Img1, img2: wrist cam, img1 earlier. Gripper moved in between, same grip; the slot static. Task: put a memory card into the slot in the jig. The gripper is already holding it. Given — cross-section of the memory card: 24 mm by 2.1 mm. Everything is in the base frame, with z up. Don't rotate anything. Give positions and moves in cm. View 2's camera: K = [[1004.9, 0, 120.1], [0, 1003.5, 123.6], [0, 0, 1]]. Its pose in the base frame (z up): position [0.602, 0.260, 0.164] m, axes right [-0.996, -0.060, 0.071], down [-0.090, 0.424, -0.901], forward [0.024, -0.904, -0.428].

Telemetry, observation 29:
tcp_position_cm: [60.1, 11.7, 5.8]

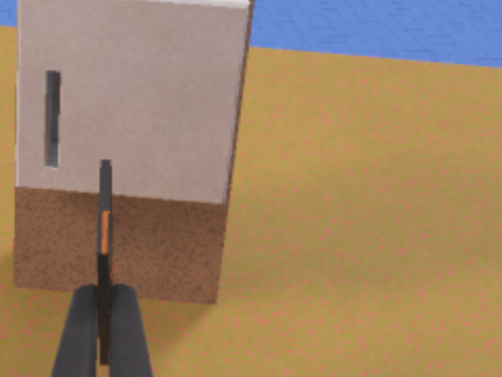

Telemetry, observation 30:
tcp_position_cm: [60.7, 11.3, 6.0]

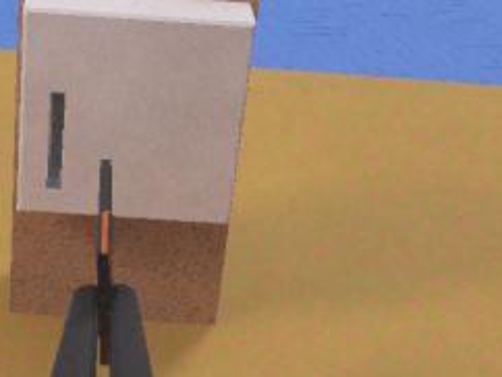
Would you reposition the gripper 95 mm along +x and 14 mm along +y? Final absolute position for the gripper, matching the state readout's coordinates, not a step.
[70.2, 12.7, 6.0]

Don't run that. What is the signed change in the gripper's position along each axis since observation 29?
[0.6, -0.4, 0.2]

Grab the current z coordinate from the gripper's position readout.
6.0 cm
